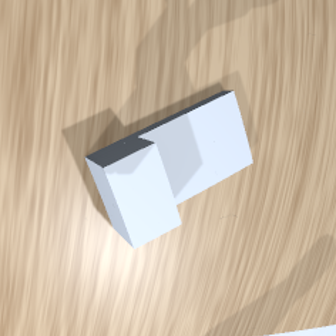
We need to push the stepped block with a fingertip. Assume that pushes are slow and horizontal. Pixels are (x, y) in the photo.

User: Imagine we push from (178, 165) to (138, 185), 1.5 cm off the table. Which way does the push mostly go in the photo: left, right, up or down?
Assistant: left

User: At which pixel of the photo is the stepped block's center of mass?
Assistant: (161, 171)

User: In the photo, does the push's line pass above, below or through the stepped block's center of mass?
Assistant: Through it

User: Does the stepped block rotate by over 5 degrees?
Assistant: No.
